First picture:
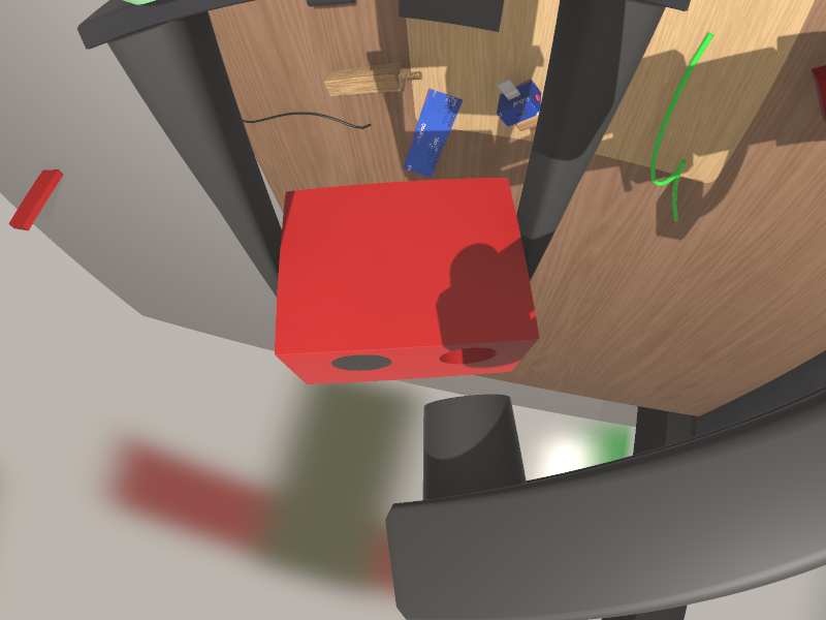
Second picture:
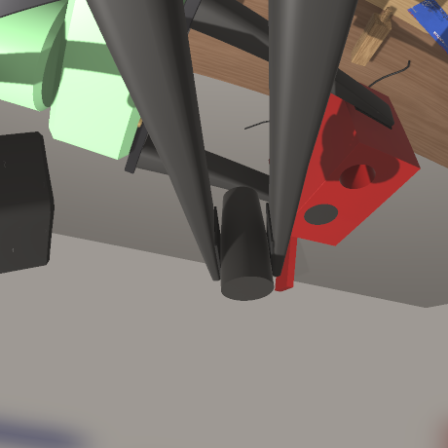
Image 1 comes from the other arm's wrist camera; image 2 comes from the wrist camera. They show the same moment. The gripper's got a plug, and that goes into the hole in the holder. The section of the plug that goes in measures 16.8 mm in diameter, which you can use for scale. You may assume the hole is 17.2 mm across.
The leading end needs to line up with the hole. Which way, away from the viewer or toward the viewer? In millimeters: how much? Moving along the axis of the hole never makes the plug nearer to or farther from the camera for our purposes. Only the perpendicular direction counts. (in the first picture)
57 mm away
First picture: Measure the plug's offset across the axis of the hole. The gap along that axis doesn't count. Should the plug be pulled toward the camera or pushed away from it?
pushed
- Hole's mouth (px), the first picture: (468, 356)
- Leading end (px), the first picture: (467, 403)
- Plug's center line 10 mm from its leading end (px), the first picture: (473, 466)
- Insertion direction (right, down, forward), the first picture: [-0.06, -0.93, 0.36]
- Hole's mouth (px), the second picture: (357, 177)
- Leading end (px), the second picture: (240, 198)
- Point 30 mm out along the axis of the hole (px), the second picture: (372, 230)
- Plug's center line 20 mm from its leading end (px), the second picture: (244, 241)
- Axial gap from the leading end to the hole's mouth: 23 mm
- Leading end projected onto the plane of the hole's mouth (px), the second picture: (237, 156)
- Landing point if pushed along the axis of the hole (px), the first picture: (453, 271)
